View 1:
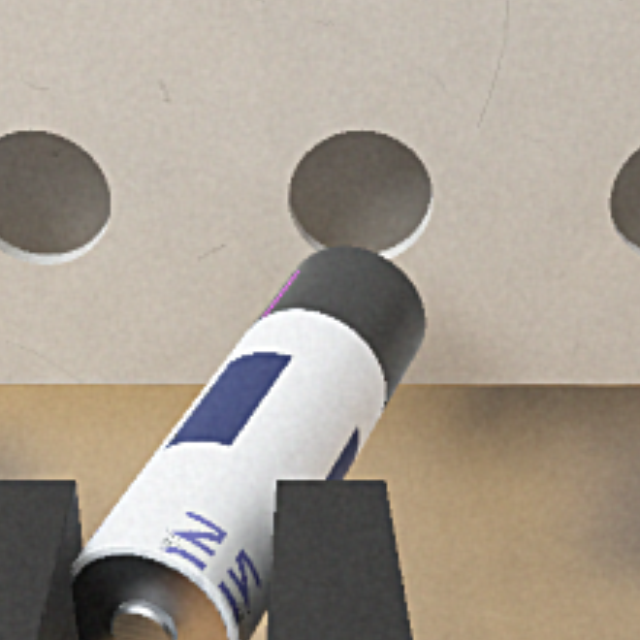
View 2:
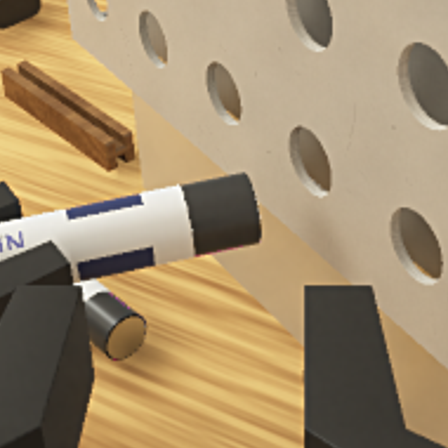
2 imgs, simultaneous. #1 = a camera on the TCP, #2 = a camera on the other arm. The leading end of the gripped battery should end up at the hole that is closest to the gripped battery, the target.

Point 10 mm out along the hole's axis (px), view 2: [267, 178]
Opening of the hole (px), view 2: [309, 161]
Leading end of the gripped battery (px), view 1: [356, 311]
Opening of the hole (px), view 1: [360, 198]
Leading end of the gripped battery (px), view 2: [252, 207]
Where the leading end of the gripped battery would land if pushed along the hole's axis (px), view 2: [308, 184]

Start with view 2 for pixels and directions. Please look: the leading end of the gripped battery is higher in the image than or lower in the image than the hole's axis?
Lower

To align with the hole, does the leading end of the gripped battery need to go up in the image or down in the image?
Up
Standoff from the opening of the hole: 13.3 mm
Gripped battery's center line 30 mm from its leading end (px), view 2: [101, 239]
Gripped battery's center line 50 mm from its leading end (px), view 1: [147, 624]

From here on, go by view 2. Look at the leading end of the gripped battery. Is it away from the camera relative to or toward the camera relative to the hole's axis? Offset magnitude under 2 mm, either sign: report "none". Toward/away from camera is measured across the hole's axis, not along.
Away

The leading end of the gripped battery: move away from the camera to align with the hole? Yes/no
No

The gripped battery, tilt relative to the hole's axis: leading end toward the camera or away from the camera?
Toward

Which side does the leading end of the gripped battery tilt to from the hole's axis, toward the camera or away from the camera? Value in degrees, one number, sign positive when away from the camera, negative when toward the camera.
-15
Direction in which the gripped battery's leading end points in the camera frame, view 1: [0.31, -0.55, 0.78]

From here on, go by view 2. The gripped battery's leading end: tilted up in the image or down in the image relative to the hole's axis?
Down
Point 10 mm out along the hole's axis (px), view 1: [361, 241]
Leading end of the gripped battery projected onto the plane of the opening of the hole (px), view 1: [355, 251]

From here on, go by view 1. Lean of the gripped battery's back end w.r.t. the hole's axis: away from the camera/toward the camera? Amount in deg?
Away, 1 degree
